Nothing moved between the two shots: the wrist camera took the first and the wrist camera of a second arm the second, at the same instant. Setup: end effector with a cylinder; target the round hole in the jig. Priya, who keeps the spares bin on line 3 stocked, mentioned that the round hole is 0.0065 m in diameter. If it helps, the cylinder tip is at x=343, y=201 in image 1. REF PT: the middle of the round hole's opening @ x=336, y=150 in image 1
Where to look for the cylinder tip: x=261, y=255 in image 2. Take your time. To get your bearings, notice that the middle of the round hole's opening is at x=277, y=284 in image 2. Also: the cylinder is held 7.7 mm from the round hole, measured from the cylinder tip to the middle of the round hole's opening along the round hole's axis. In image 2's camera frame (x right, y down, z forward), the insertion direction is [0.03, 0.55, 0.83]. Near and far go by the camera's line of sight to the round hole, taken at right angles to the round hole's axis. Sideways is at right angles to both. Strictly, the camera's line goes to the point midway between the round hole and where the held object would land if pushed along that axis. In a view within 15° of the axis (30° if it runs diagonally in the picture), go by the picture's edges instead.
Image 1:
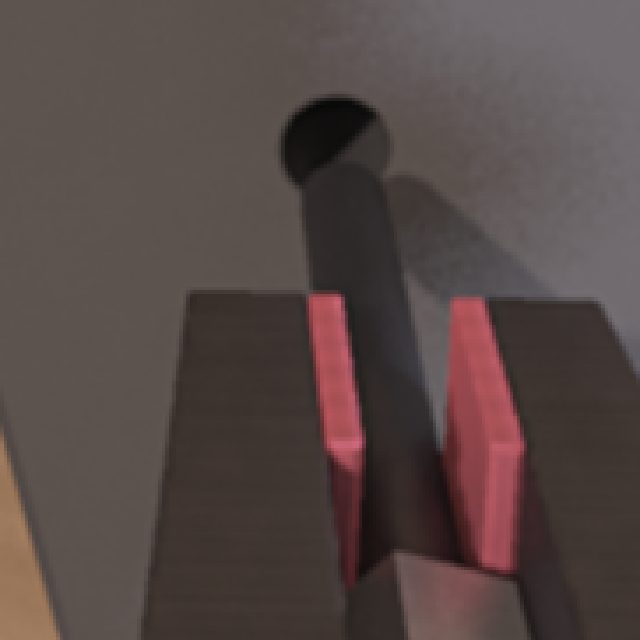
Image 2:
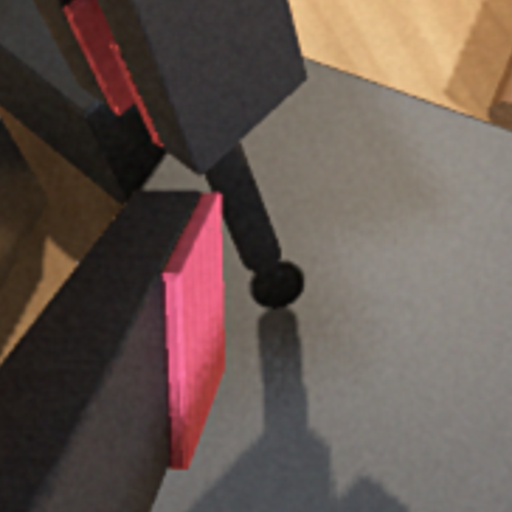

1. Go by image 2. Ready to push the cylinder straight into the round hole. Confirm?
Yes. It's lined up and straight, so push it straight in.
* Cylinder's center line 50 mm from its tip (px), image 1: x=413, y=615
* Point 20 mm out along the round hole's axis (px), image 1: x=357, y=269
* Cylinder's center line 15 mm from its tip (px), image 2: x=234, y=188
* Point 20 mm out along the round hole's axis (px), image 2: x=242, y=198
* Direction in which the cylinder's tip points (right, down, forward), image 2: [0.03, 0.55, 0.83]
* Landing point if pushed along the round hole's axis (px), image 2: x=274, y=287
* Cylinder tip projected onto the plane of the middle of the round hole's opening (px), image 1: x=335, y=158
